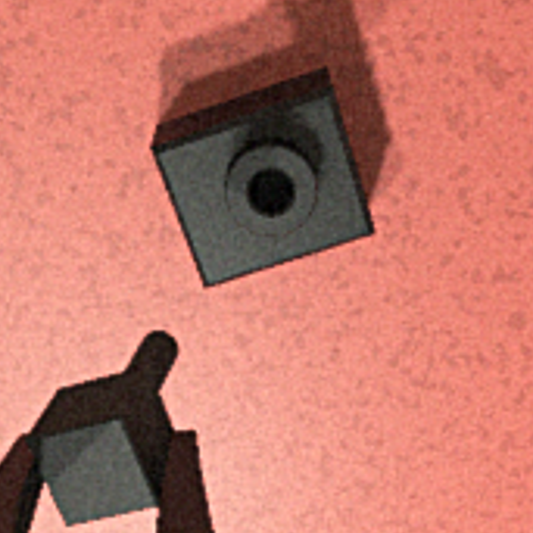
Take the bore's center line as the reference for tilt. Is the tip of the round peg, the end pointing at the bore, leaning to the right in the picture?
Yes
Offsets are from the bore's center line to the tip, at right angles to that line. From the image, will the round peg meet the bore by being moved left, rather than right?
No
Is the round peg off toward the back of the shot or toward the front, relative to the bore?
Toward the back
